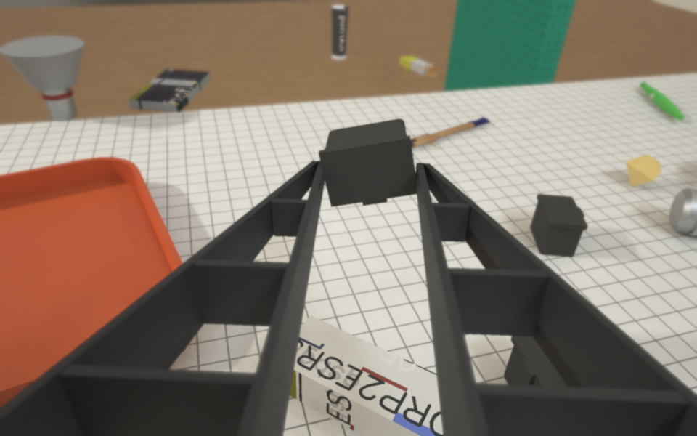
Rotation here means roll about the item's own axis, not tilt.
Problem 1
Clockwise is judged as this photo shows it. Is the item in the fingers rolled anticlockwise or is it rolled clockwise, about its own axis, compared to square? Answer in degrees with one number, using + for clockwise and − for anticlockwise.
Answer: -11
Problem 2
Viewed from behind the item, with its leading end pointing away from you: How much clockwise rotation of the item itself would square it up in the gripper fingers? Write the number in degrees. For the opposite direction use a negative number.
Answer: +11
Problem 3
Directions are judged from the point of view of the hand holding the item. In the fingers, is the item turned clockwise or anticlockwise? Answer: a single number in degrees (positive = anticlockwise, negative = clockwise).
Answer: +11
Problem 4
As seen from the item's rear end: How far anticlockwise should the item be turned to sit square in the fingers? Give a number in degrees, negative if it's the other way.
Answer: -11
